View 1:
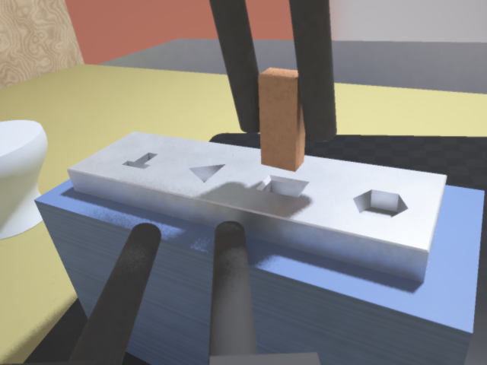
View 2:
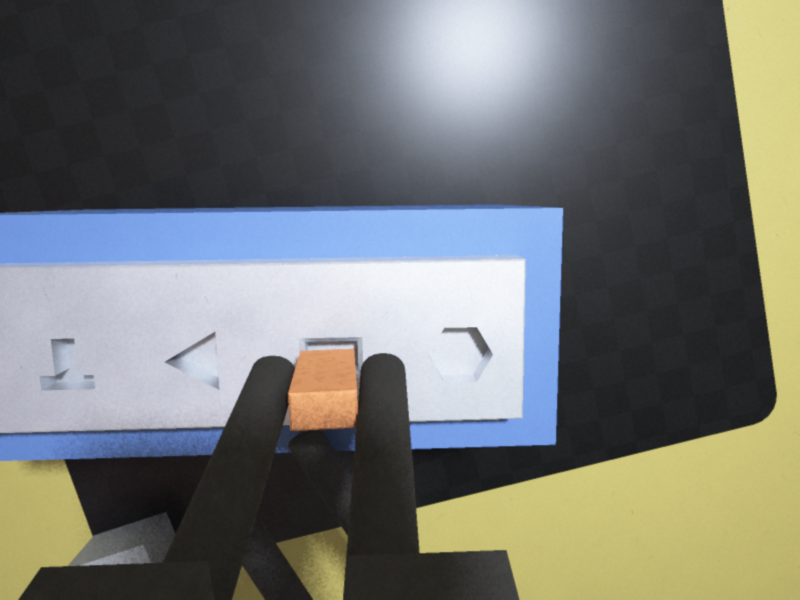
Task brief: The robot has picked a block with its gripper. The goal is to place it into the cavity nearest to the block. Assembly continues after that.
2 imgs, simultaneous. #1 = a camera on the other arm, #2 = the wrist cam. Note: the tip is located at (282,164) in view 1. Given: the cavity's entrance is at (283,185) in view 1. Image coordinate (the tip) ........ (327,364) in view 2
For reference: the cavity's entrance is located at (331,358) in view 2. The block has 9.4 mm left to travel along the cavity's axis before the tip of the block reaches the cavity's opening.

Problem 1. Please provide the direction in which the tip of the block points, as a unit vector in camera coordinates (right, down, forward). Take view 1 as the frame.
[0.05, 0.84, 0.53]
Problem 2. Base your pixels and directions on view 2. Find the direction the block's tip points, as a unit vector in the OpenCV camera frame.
[-0.11, -0.16, 0.98]
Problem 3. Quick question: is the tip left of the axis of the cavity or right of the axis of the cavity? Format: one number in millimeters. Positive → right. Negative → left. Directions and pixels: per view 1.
0.4
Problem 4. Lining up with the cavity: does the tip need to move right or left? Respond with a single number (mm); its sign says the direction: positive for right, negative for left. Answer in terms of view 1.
-0.4
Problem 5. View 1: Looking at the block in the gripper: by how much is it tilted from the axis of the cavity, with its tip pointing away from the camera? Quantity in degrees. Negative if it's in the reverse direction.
2
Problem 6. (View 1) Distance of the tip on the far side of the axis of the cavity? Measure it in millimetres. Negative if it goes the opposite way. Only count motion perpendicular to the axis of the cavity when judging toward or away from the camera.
0.9
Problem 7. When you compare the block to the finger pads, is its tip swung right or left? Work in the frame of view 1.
Left
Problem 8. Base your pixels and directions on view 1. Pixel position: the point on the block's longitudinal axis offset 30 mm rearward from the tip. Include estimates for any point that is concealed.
(282,90)
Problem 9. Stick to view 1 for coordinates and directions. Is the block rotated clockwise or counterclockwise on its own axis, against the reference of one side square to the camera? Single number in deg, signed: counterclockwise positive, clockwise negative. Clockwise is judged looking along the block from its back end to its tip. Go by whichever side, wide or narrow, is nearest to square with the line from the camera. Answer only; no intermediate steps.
-24
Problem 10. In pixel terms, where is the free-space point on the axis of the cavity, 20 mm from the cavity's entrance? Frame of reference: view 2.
(324,379)
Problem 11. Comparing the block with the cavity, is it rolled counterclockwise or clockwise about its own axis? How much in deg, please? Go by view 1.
0 degrees
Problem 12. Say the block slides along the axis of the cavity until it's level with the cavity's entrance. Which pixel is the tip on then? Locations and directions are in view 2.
(331,355)
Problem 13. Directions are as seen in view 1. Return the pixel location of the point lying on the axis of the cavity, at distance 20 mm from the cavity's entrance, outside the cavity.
(279,140)
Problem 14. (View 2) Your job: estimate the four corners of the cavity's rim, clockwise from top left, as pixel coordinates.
(304,343), (357,342), (358,373), (305,374)
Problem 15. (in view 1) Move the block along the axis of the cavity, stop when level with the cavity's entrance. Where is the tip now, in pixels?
(283,184)
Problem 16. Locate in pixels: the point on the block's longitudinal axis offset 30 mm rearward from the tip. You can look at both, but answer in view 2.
(324,401)
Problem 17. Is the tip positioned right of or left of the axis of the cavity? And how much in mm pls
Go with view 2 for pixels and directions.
Left, 0.4 mm
